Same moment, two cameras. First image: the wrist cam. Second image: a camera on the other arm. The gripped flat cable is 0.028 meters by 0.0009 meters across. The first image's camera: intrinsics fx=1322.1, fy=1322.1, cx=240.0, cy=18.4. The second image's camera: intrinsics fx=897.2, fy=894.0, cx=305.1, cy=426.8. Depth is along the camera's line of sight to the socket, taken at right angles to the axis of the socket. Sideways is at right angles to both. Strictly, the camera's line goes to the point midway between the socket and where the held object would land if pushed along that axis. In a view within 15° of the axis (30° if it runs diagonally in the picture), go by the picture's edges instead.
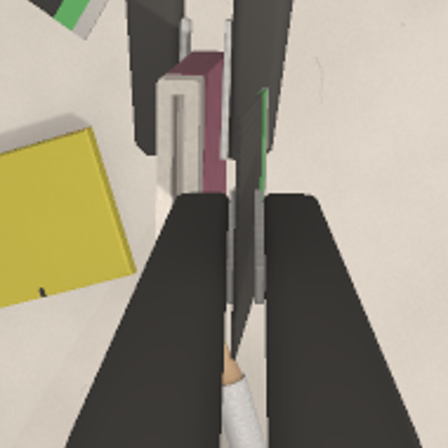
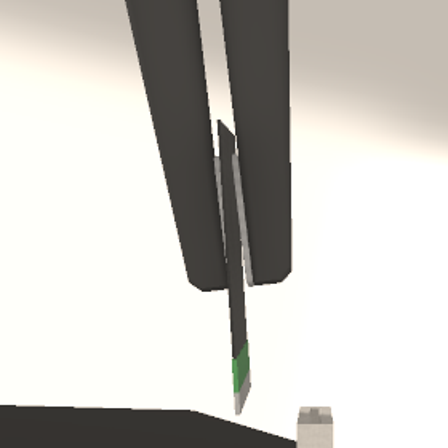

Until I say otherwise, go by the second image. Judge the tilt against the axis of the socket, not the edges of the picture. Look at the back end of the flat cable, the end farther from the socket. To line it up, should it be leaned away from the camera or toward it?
Away
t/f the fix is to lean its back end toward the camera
false
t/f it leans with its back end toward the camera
true
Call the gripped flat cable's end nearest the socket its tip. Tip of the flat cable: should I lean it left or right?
Left.
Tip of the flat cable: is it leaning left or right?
Right.
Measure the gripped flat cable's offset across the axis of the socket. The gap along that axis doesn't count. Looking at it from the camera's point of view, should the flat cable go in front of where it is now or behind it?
behind
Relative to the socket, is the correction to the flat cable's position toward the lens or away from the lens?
Away from the lens
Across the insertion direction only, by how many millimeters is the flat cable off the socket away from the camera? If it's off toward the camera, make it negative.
-1.9 mm
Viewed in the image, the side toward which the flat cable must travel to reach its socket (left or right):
Right
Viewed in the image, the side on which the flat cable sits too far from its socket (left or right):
Left
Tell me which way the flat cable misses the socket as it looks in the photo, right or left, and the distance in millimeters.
Left, 14.0 millimeters
